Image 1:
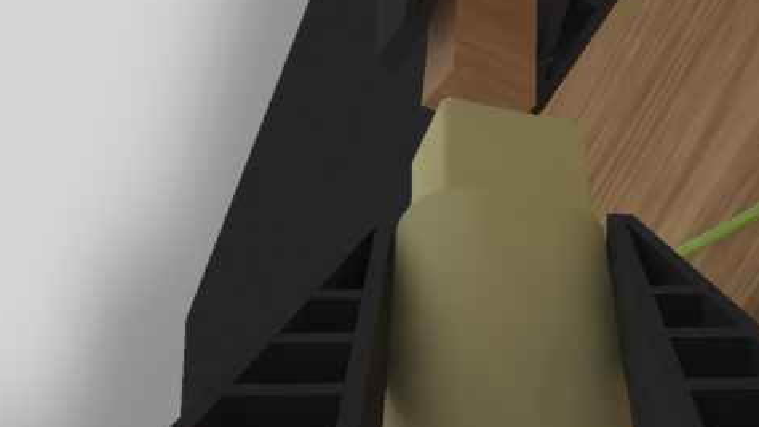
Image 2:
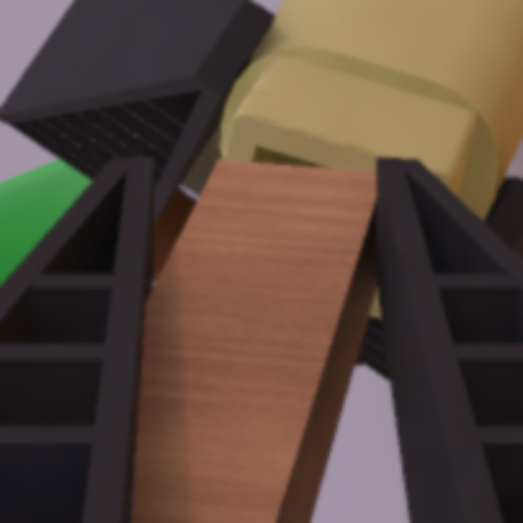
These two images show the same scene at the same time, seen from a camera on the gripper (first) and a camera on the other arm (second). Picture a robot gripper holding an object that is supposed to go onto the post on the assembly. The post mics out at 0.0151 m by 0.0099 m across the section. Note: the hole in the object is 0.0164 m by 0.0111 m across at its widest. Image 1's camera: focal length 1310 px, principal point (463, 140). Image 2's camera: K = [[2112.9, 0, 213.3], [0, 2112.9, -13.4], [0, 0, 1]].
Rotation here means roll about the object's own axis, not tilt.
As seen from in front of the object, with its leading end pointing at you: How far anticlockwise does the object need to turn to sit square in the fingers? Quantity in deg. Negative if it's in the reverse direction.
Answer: -18.5

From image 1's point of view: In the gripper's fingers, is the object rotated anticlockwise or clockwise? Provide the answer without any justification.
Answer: Clockwise
